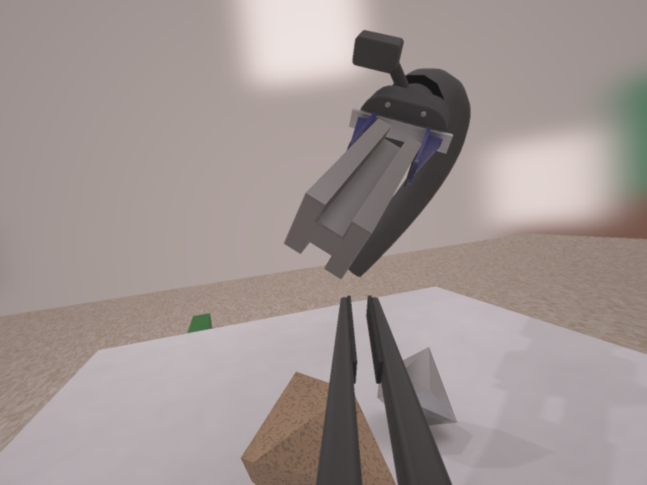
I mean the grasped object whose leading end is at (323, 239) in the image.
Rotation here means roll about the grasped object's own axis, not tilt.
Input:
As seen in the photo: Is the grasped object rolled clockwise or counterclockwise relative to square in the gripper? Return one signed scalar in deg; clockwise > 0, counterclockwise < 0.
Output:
14
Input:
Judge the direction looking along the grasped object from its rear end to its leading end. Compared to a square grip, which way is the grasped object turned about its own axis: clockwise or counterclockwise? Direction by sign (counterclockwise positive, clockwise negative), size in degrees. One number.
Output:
14
